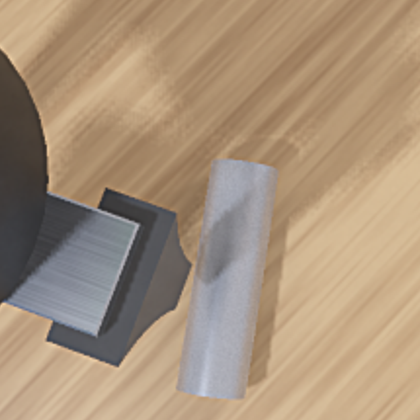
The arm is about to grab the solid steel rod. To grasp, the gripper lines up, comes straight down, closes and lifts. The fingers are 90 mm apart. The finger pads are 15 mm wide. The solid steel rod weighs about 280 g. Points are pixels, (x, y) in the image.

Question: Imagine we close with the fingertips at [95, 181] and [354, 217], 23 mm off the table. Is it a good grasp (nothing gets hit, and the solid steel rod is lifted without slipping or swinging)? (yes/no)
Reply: no
